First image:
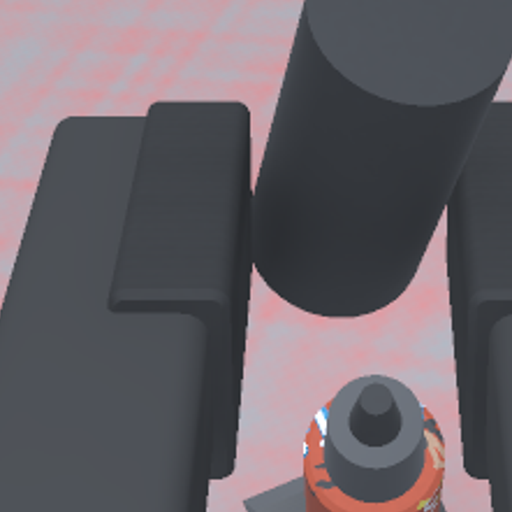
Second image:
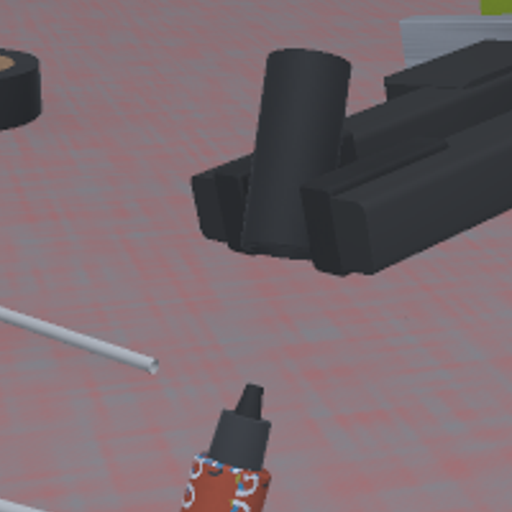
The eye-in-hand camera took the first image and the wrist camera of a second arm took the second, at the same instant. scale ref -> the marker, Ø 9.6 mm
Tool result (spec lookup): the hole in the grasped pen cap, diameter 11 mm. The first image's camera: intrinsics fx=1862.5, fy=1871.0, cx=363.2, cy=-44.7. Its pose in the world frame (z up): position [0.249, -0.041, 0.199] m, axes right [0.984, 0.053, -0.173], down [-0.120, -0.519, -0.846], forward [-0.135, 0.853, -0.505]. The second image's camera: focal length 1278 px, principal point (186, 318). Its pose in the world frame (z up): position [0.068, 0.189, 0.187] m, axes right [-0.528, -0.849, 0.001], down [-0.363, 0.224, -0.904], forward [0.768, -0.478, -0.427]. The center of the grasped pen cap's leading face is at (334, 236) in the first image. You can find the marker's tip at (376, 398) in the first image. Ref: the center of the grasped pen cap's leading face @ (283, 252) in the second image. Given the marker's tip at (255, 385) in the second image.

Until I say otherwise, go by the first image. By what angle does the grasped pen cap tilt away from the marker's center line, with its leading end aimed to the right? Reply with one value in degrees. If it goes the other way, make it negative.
-10
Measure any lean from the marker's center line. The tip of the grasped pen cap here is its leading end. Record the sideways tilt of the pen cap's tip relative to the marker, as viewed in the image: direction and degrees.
Left, 10°
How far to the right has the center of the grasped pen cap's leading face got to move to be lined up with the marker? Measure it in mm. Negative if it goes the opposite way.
+4
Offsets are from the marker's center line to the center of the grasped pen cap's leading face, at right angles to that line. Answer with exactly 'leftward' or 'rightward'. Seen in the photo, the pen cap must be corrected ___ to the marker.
rightward
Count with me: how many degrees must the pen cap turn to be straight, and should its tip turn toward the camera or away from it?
2 degrees, away from the camera.
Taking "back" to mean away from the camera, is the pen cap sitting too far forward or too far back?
too far back
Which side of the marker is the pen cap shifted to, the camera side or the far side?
The far side, 5 mm.
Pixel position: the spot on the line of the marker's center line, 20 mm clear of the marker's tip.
(379, 306)
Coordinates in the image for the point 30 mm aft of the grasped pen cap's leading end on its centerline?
(406, 30)
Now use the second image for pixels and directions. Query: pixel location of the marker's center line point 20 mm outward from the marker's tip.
(286, 271)
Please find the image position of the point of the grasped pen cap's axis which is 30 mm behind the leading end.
(307, 75)
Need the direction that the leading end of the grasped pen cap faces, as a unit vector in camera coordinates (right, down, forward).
[-0.14, 0.99, -0.08]
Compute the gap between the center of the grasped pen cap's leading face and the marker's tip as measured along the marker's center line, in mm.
23 mm
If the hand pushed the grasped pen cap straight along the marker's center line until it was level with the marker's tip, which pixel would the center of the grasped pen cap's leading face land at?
(247, 385)
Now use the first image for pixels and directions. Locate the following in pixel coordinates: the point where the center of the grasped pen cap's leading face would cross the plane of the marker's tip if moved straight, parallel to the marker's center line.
(335, 347)
